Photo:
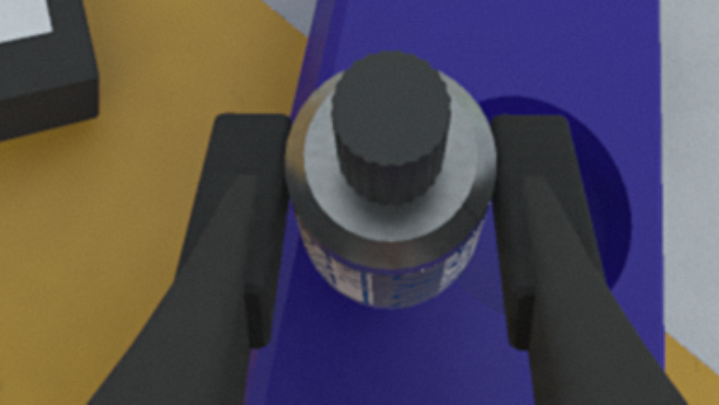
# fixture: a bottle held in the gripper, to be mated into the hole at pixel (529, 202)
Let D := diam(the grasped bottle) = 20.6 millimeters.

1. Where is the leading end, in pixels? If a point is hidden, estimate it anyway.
[390, 217]
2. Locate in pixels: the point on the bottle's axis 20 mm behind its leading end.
[390, 165]
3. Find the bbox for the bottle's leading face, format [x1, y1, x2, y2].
[320, 148, 460, 292]
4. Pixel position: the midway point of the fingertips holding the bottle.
[390, 140]
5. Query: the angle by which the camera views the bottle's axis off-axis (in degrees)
14 degrees
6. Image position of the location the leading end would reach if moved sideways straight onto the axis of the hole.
[547, 189]
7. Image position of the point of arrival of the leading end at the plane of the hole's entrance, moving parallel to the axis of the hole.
[377, 230]
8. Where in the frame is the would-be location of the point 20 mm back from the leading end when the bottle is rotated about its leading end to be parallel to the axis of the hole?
[441, 168]
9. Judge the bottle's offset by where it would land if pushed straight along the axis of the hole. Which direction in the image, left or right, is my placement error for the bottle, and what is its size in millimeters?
Left, 20.4 mm
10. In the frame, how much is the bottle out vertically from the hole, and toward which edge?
4.8 mm, toward the bottom edge
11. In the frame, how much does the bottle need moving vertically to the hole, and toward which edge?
4.8 mm, toward the top edge
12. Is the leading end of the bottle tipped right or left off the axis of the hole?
Right
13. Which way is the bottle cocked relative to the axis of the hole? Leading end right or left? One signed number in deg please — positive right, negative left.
15
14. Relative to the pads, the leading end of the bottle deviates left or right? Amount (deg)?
0 degrees
